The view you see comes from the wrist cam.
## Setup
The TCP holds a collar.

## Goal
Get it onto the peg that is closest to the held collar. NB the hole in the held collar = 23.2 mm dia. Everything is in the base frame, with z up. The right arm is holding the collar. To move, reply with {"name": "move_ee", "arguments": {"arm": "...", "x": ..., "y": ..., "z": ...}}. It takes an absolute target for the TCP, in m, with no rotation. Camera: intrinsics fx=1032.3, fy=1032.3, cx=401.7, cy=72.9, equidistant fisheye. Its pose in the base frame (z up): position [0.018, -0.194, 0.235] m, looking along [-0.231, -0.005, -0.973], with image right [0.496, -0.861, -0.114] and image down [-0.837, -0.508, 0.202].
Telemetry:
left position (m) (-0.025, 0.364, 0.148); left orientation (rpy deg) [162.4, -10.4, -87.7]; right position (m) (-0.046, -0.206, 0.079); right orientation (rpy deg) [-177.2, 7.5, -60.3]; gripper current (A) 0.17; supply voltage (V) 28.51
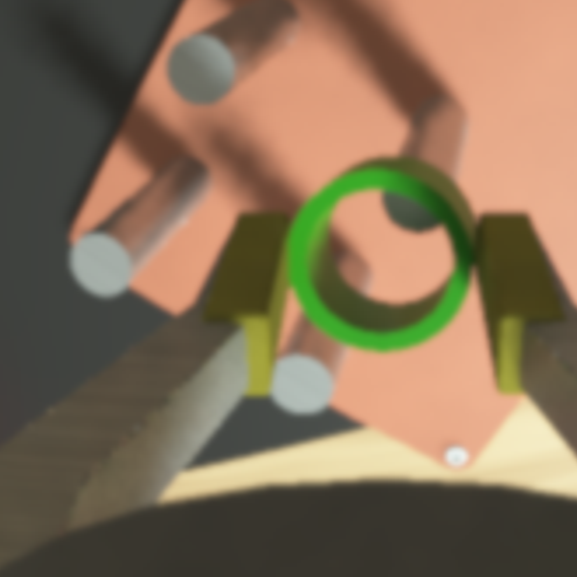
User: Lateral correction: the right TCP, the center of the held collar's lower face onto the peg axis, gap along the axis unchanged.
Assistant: {"name": "move_ee", "arguments": {"arm": "right", "x": -0.039, "y": -0.206, "z": 0.079}}
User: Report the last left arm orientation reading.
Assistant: [162.4, -10.4, -87.7]
